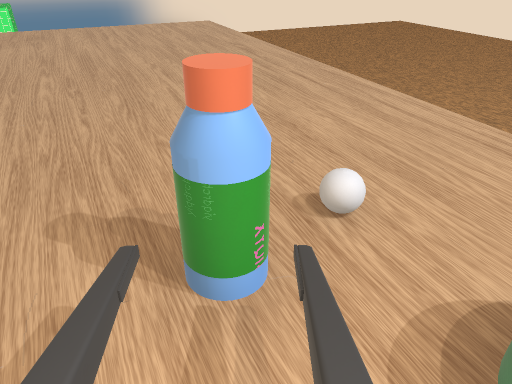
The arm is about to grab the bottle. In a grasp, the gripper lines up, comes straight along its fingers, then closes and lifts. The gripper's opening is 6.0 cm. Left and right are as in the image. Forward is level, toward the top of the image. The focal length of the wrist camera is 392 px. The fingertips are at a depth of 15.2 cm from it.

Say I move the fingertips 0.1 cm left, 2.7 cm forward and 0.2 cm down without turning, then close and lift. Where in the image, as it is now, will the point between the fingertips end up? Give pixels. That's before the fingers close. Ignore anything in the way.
(219, 215)

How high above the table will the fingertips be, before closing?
4.6 cm

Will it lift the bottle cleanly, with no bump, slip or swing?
No.
